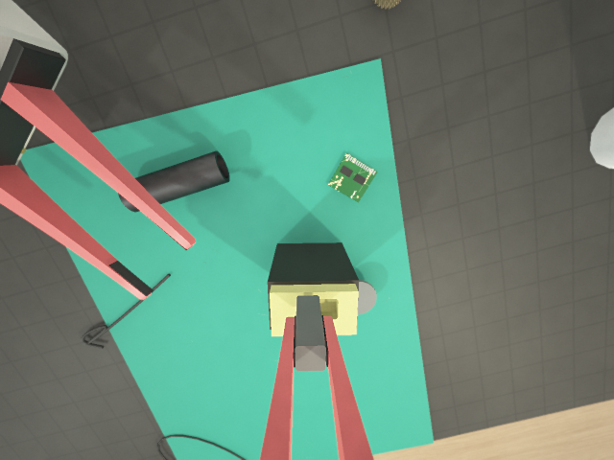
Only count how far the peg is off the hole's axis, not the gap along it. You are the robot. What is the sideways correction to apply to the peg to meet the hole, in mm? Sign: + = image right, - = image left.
+11.4 mm
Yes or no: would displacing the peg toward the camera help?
No
